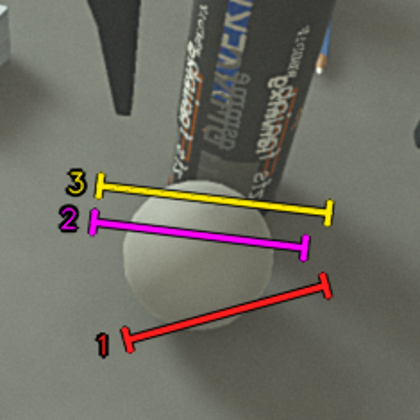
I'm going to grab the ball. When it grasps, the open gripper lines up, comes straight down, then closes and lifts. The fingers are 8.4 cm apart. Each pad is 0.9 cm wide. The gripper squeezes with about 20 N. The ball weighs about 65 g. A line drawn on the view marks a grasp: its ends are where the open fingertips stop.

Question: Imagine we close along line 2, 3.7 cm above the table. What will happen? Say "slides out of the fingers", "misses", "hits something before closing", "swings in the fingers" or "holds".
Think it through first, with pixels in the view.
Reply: Open fingertips: (93, 222) and (304, 248)
Way in: clear.
The fingers overlap it by 2.3 cm from their tips.
Width at the pads: 5.6 cm
Once gripped, the pads press on it about 15° from head-on.
Weight: about 65 g
Center of mass: (196, 255), 0.4 cm horizontally from the middle of where it's gripped
The pads can hold that.
Answer: holds
